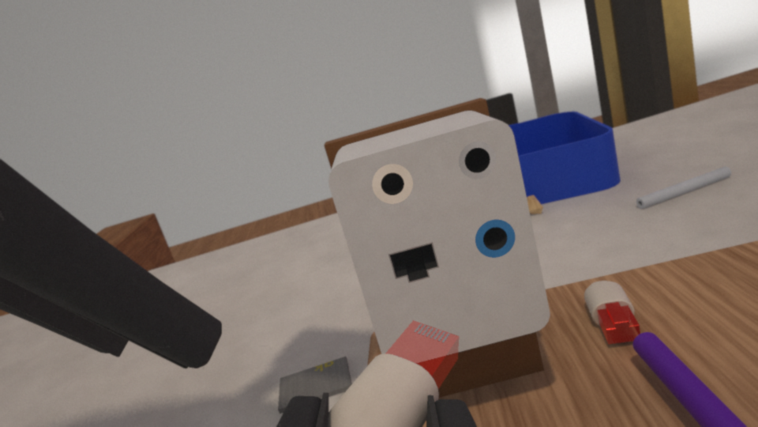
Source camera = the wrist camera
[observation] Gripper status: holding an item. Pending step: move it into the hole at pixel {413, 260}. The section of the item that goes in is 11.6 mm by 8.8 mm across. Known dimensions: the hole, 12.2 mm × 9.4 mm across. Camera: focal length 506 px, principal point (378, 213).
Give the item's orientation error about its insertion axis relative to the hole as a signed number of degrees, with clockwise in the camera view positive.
17°
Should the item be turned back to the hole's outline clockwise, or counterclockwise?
counterclockwise
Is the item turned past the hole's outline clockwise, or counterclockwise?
clockwise
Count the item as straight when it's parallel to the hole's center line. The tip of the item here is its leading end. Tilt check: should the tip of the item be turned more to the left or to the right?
left
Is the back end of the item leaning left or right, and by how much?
Left, 34°
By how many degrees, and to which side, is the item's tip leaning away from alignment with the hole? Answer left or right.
34 degrees, right
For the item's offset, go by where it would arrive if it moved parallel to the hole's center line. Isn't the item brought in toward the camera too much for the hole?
No
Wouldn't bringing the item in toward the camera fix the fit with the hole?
Yes
